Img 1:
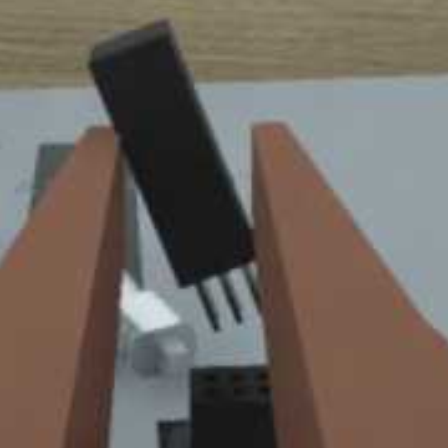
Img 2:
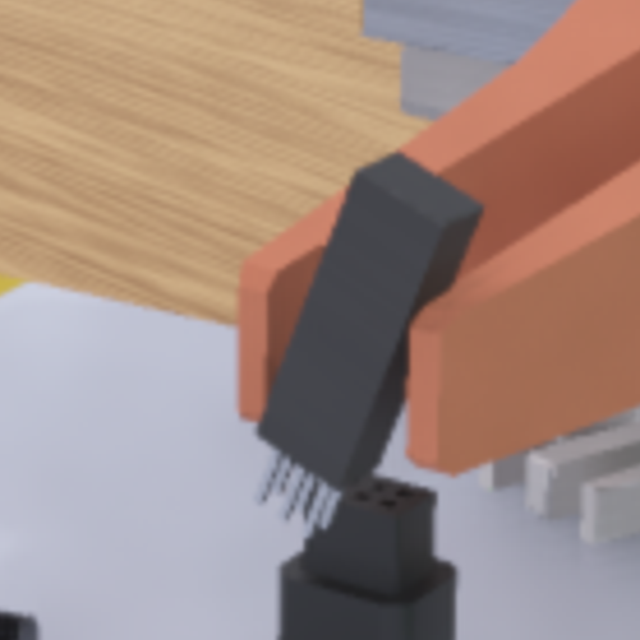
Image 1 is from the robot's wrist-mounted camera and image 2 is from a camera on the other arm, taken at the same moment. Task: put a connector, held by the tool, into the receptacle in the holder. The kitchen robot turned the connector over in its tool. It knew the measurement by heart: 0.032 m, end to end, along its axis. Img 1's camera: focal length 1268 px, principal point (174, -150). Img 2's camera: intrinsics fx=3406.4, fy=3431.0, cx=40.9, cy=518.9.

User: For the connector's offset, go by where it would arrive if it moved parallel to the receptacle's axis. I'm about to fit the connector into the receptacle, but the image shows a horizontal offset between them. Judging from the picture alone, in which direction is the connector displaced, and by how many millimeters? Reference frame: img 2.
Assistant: Left, 6 mm.
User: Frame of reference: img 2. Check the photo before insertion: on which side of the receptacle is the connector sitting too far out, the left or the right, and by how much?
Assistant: The left, 6 mm
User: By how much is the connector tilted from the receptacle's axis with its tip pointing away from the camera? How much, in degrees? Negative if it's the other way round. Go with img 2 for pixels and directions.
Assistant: 11
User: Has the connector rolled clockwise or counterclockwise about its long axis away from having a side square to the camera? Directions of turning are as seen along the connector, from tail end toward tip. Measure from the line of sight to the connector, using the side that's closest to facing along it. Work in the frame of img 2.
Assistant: clockwise
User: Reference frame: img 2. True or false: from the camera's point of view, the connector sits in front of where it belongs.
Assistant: True
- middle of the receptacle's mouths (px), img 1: (237, 383)
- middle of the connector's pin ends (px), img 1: (239, 315)
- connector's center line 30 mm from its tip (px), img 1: (134, 56)
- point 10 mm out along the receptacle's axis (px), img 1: (236, 284)
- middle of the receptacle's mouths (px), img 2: (370, 491)
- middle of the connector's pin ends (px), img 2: (291, 513)
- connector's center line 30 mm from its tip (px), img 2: (412, 207)
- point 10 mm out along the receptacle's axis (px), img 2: (373, 380)
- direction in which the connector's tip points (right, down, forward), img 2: [-0.27, 0.78, 0.57]
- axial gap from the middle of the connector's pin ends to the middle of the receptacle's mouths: 2 mm
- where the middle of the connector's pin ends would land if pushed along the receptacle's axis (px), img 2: (291, 531)
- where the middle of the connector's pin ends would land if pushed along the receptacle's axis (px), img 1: (239, 330)
